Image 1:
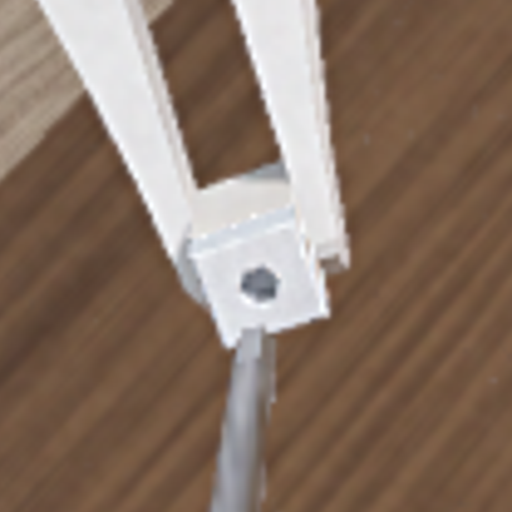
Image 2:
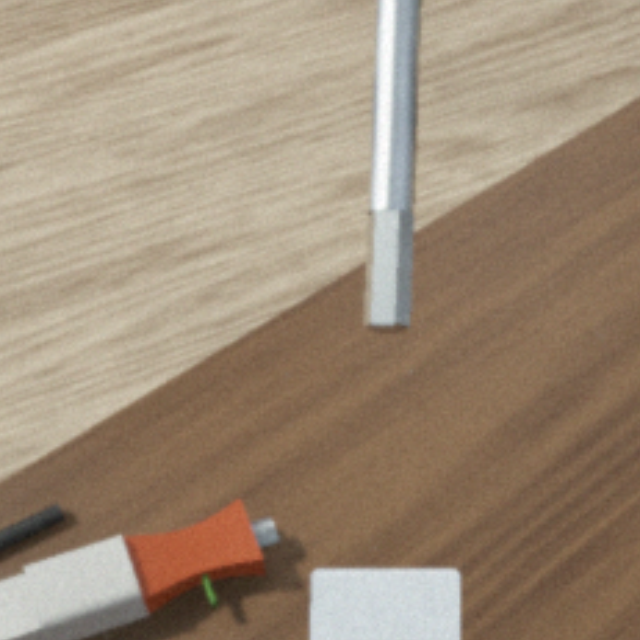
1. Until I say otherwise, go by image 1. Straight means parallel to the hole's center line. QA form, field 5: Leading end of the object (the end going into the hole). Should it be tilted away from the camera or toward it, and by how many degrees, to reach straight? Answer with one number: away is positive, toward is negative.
-2°

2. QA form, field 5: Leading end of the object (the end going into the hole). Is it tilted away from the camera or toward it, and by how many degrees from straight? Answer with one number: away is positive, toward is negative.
2°

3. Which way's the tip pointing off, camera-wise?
Away from the camera.

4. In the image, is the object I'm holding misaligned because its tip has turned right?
Yes

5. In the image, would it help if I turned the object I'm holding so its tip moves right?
No

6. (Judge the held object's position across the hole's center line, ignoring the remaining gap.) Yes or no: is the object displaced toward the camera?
Yes

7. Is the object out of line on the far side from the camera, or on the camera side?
On the camera side, 1.6 mm.

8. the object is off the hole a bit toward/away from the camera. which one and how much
toward, 1.6 mm
